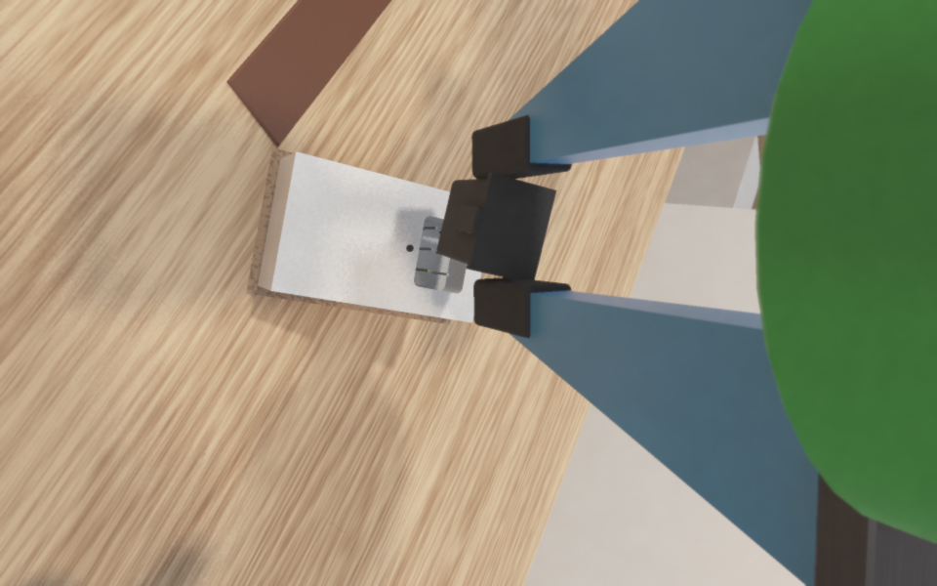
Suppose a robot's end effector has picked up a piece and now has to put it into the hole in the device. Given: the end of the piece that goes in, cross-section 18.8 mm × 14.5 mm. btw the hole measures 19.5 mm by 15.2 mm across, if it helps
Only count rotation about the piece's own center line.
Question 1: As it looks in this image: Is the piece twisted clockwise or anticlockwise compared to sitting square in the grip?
Clockwise

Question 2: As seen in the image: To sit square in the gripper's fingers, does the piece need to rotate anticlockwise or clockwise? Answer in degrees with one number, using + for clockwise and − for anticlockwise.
-14
